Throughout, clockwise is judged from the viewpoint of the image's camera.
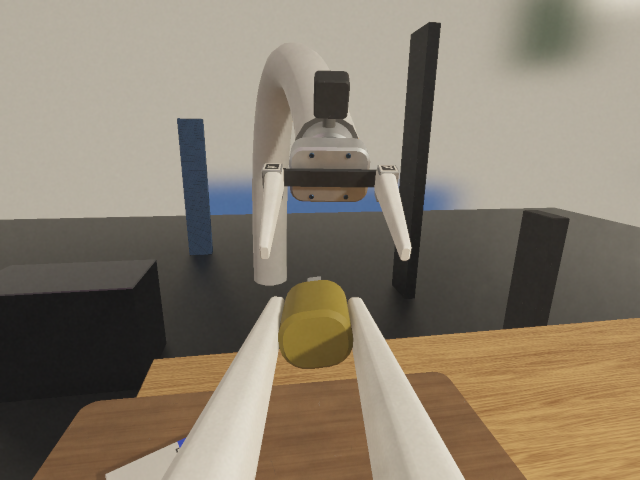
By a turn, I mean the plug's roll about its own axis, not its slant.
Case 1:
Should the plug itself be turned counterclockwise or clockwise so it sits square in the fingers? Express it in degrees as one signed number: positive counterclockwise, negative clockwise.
-9
